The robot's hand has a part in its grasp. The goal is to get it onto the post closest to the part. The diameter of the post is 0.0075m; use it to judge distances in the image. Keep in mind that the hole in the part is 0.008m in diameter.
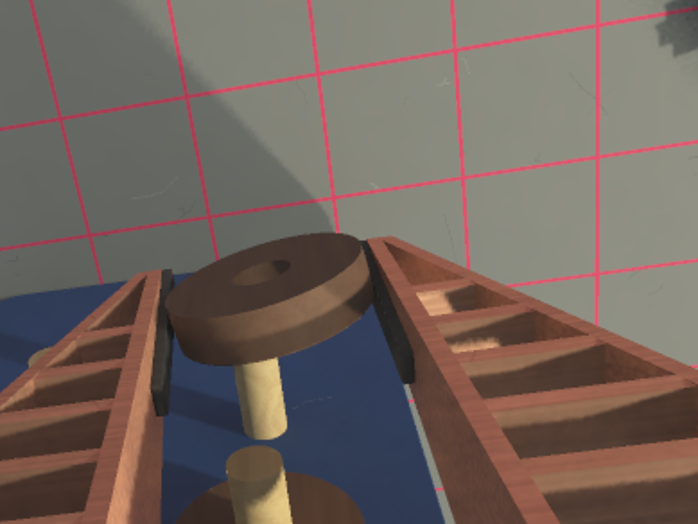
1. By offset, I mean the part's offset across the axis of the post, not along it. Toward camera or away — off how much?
10 mm away from the camera.
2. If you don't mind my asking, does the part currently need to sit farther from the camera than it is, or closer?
closer
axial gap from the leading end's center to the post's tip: 15 mm
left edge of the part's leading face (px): (181, 347)
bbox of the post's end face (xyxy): [225, 445, 282, 481]
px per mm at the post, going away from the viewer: 4.8
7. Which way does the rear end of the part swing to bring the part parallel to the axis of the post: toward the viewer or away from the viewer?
toward
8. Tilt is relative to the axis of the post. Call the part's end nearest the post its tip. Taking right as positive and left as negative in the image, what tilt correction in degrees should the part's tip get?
-9°
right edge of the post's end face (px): (282, 459)
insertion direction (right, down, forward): [0.17, 0.89, 0.41]
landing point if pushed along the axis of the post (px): (289, 412)
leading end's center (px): (276, 318)
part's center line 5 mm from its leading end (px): (265, 284)
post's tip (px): (253, 463)
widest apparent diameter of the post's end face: 57 px
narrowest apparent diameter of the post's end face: 35 px
